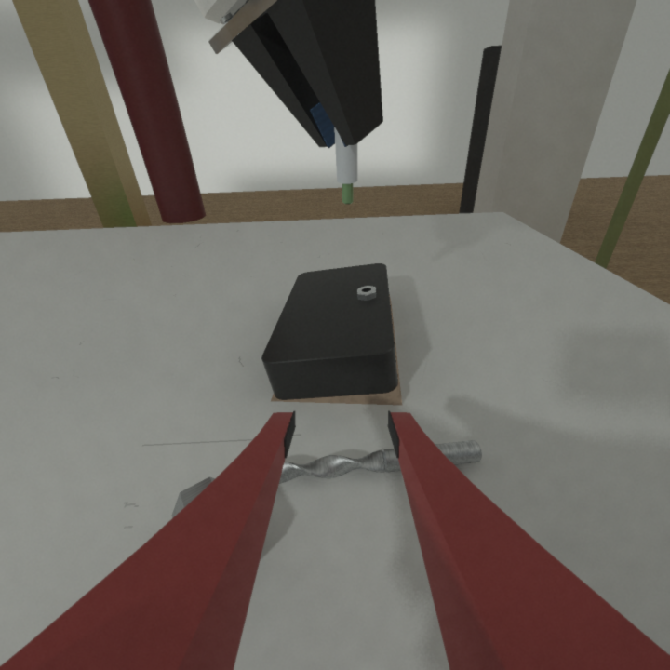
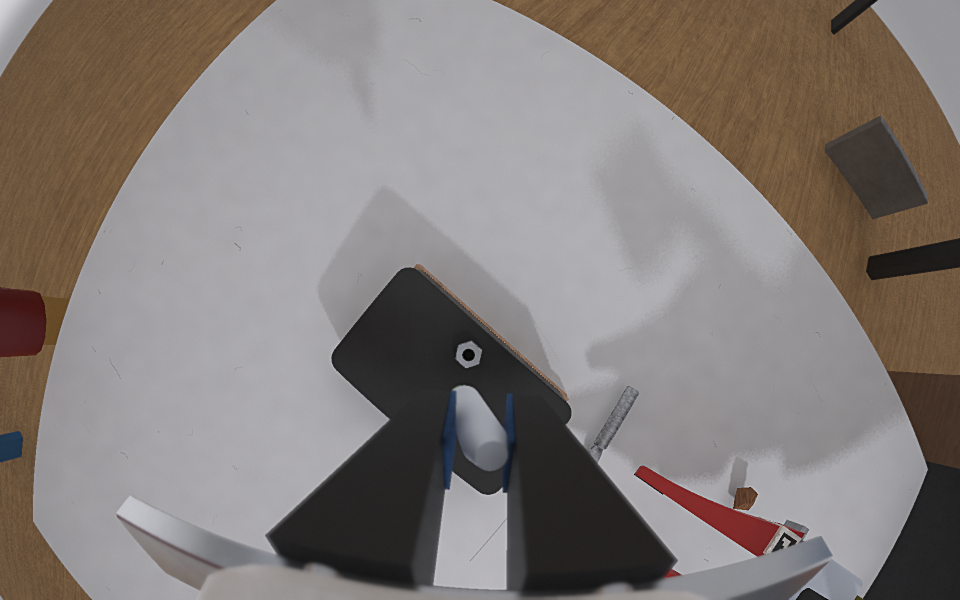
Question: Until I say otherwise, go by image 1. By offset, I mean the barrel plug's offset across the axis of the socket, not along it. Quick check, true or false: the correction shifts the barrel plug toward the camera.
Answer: False
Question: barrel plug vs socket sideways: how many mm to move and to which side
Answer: 3.6 mm, right
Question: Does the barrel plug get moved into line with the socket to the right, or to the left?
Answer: right
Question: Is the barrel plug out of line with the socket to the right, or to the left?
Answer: left
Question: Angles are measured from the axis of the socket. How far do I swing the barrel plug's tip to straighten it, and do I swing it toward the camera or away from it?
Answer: 10°, toward the camera
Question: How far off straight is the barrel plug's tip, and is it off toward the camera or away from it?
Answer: 10°, away from the camera
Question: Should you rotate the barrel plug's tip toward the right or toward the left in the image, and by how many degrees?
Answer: Toward the right, 7°
